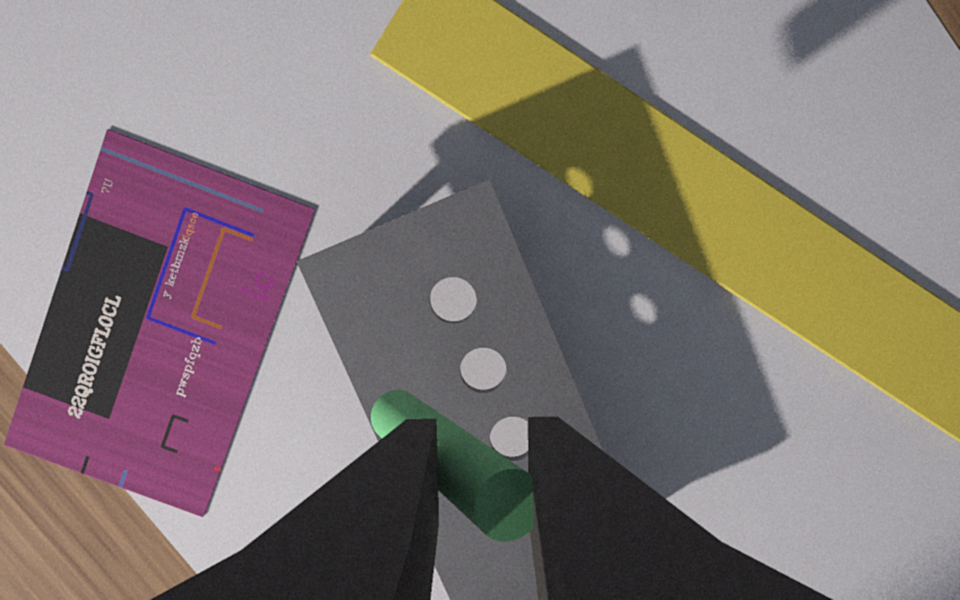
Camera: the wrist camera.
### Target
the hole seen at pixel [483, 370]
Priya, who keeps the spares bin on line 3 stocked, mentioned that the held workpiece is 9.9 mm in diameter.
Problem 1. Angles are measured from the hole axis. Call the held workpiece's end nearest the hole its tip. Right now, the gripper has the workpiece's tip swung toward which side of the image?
Left
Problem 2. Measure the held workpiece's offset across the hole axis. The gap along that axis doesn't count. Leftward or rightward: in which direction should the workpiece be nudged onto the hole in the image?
Rightward
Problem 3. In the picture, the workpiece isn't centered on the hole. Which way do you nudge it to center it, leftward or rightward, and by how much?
Rightward, 16.5 mm
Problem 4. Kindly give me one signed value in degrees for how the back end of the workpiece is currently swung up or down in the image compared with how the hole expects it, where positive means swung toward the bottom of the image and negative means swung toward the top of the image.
-2°
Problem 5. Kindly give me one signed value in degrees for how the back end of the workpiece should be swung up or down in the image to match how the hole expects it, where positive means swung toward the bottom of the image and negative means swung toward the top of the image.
+2°
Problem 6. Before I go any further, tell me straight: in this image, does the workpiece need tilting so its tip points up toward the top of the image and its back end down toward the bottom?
Yes
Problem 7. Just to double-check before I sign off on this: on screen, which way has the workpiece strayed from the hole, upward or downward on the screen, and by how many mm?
Downward, 0.7 mm
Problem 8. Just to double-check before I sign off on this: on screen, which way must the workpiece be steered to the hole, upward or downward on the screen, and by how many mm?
Upward, 0.7 mm
